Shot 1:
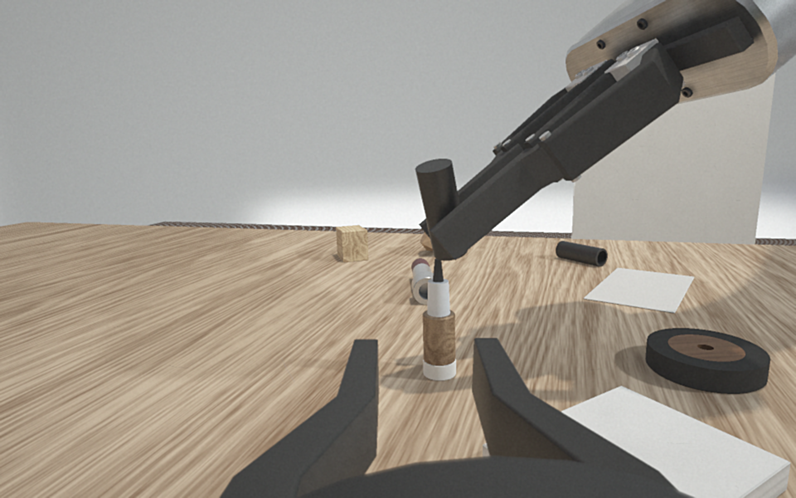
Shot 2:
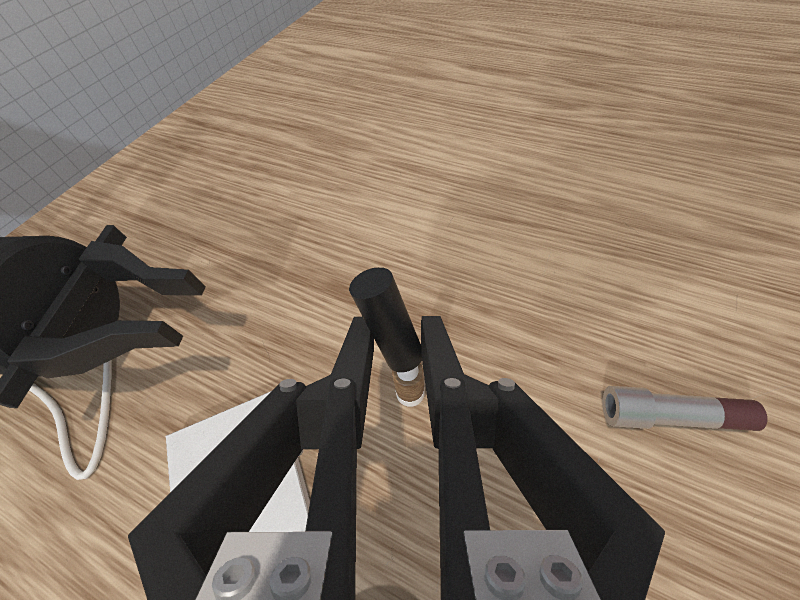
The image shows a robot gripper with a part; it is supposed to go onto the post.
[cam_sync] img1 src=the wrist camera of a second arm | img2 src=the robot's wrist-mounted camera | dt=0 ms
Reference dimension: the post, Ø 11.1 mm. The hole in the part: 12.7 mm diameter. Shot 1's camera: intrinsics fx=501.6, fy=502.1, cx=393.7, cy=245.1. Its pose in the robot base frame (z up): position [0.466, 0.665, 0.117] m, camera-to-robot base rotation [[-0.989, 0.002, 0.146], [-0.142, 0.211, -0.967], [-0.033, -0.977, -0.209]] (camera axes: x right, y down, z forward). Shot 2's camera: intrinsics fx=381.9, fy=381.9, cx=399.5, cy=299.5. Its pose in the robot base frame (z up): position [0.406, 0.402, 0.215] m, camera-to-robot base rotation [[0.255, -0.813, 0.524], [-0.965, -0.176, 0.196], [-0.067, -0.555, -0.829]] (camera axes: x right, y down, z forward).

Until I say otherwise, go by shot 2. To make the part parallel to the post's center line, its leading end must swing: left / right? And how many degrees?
11.6° left

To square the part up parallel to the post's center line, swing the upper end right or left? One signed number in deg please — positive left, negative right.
-11.6

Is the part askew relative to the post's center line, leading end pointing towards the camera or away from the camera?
towards

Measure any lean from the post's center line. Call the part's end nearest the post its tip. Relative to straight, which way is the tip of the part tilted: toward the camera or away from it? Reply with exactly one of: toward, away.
toward

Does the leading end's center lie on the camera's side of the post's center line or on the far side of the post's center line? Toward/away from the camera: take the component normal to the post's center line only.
camera's side

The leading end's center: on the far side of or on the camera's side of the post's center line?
camera's side
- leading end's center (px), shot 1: (450, 252)
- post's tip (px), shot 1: (437, 259)
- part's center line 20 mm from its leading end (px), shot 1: (443, 215)
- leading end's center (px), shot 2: (405, 356)
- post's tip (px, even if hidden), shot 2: (404, 346)
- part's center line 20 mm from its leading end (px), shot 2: (391, 326)
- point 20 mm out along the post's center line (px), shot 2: (401, 324)
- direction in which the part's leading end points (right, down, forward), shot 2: [0.29, 0.70, 0.65]
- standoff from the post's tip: 2.9 mm
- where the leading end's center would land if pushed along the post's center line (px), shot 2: (405, 359)
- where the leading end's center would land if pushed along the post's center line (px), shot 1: (450, 258)

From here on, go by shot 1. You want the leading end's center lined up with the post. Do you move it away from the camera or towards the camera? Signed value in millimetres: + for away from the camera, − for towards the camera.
-1.8

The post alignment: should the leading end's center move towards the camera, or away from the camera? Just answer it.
towards

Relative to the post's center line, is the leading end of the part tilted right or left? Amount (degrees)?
9.6° right
